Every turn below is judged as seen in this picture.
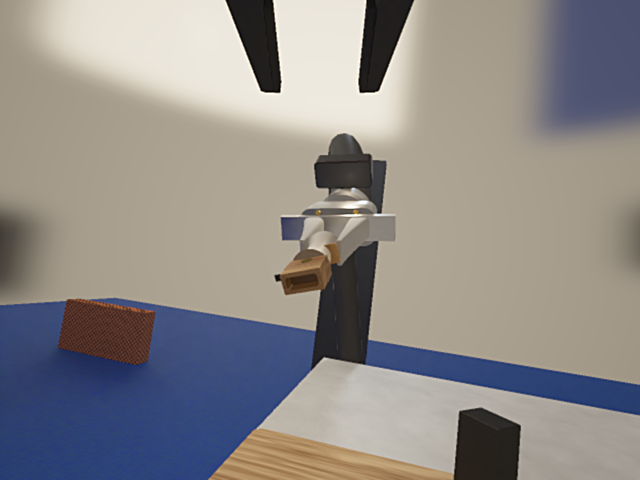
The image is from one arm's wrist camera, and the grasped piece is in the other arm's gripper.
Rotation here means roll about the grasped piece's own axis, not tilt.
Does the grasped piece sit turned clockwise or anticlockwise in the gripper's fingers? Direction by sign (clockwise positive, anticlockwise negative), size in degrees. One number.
-12
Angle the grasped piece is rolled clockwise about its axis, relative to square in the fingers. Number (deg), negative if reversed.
-12
